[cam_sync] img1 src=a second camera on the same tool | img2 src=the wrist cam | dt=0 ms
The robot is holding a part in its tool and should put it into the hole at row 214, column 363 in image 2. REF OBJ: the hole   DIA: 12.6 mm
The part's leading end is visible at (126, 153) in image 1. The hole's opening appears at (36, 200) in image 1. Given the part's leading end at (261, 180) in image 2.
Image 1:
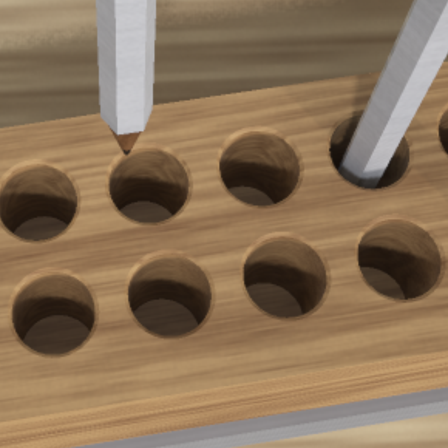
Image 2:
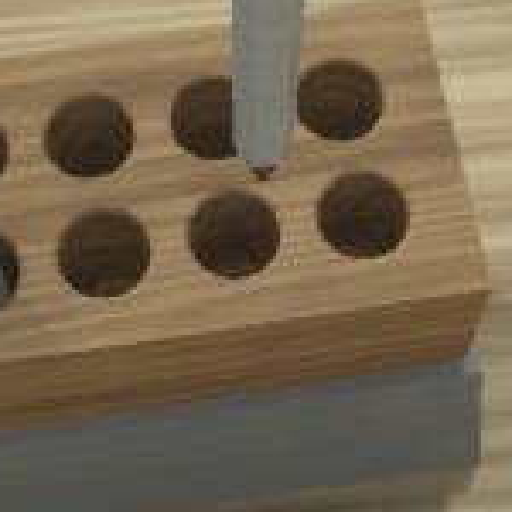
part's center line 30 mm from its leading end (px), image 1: (126, 51)
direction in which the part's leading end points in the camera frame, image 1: [0.04, 0.51, 0.86]
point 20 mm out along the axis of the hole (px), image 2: (372, 151)
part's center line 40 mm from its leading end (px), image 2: (267, 44)
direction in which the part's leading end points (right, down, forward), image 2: [0.01, 0.40, 0.92]
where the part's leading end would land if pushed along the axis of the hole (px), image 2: (261, 227)
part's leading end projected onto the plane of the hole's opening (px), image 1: (125, 189)

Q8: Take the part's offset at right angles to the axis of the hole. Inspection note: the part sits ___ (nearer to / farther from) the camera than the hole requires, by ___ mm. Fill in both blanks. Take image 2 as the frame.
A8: Nearer to, 3.0 mm

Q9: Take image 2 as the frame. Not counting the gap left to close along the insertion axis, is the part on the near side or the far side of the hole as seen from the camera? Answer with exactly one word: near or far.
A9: near

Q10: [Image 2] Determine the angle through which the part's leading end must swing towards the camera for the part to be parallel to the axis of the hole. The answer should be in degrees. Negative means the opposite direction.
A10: 4

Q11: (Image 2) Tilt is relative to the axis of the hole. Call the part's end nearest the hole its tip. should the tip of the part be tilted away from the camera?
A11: no
